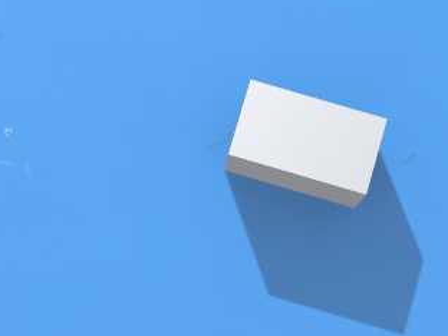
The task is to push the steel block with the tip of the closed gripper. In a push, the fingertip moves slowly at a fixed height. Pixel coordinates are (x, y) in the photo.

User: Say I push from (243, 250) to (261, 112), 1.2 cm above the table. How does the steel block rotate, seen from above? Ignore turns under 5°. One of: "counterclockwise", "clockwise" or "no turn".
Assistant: clockwise

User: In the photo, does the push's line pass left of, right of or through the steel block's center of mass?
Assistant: Left of it

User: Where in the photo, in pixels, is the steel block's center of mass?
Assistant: (303, 145)
